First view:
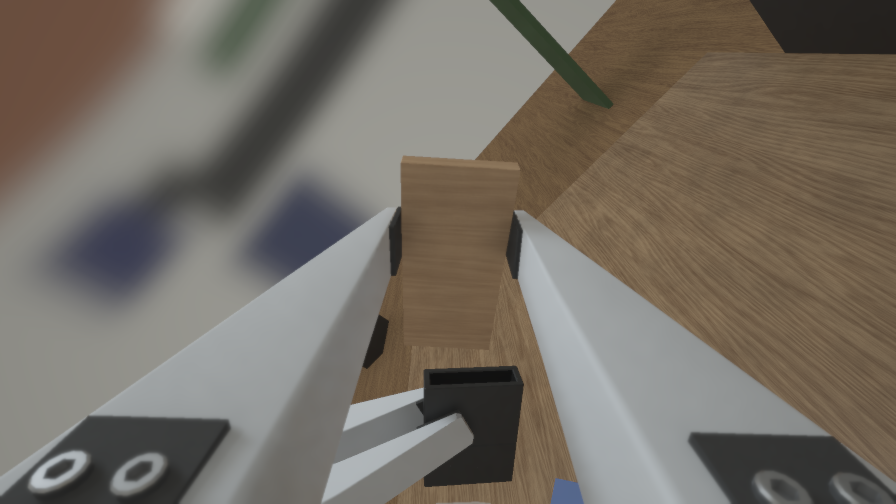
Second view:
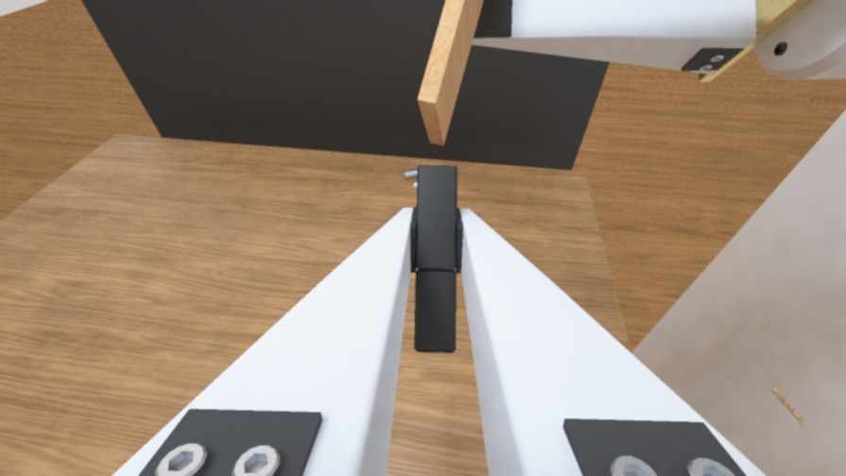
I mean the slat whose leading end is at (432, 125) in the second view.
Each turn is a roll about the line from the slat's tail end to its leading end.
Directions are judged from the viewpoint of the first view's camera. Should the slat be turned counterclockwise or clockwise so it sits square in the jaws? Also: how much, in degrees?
0°

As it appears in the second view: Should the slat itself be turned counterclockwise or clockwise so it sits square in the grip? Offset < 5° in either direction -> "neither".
neither
